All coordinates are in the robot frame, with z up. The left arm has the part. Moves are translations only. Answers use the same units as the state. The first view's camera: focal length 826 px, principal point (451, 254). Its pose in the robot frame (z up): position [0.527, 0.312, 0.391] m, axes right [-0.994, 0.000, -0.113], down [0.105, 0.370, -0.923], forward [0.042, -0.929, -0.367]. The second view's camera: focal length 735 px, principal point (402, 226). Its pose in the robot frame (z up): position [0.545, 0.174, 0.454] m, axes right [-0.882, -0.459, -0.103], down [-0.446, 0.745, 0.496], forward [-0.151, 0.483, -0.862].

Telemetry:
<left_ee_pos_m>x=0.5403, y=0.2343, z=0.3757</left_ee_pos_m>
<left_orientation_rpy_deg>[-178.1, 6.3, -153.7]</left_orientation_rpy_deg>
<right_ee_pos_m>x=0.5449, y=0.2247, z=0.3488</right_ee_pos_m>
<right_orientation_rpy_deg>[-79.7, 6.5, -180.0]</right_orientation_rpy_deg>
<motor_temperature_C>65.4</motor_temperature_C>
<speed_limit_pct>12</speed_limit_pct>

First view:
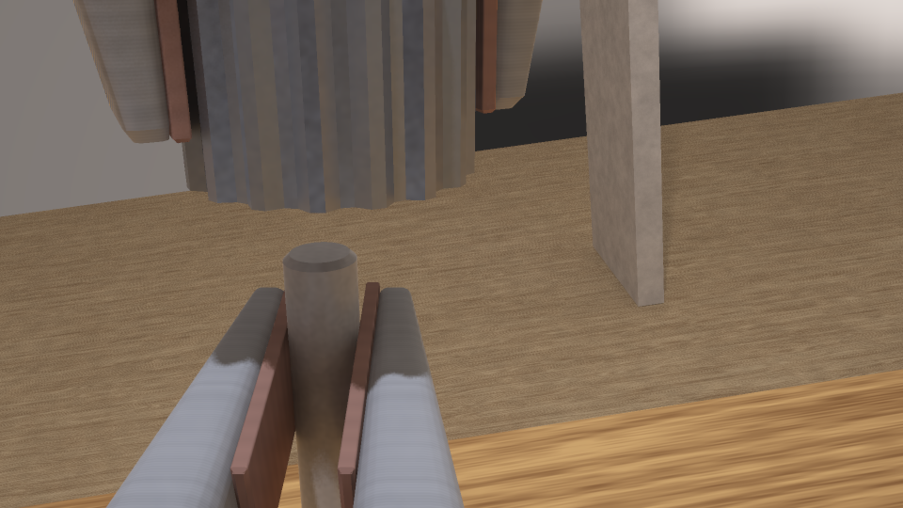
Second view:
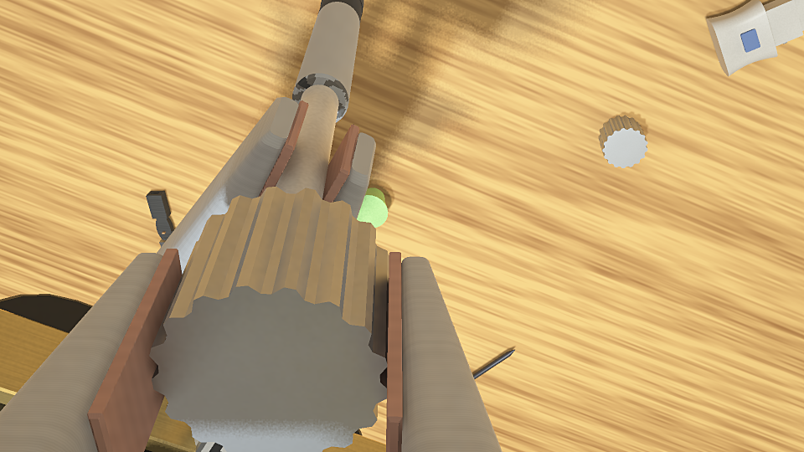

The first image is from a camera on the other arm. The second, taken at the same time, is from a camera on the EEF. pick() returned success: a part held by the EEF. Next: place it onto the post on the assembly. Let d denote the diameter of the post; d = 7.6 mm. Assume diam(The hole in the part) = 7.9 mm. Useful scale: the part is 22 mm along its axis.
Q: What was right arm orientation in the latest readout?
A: [-79.7, 6.5, -180.0]
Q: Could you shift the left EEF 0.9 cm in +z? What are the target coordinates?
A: x=0.5403, y=0.2343, z=0.3847
